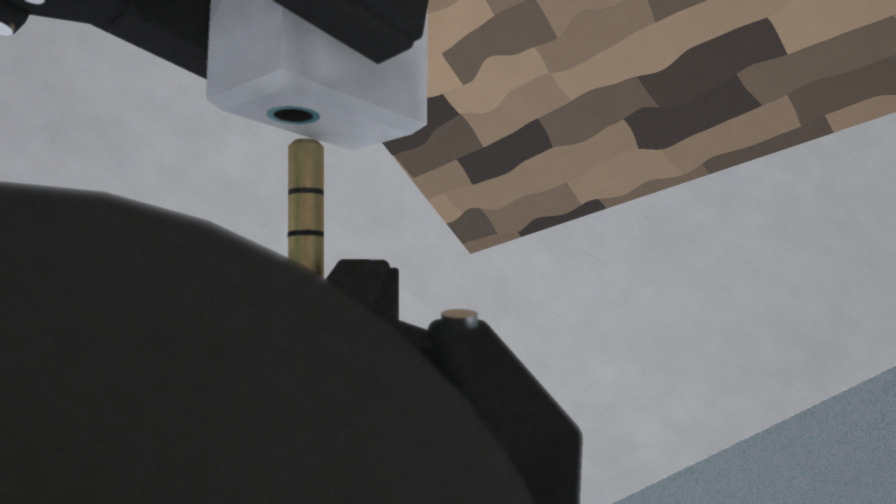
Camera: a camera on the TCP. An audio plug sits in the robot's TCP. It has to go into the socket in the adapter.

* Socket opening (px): (293, 115)
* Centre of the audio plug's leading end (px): (305, 141)
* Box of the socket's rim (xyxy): [273, 108, 313, 121]
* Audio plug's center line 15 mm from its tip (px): (306, 223)
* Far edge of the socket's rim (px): (293, 121)
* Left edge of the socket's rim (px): (273, 114)
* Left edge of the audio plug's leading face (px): (293, 141)
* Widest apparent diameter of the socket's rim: 40 px
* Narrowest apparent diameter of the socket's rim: 13 px
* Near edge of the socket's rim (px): (293, 108)
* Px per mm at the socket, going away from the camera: 2.0
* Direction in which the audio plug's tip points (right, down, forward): [-0.02, -0.99, 0.12]
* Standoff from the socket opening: 1.0 mm
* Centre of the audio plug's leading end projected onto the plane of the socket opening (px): (306, 136)
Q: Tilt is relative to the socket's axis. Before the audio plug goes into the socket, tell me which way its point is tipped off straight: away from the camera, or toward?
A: Toward
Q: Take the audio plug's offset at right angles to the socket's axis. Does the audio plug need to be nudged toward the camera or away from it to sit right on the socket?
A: Toward it
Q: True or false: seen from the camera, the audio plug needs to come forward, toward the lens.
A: True
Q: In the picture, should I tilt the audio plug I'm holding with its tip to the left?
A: No
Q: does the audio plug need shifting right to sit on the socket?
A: no
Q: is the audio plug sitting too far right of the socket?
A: yes
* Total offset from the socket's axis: 11.1 mm
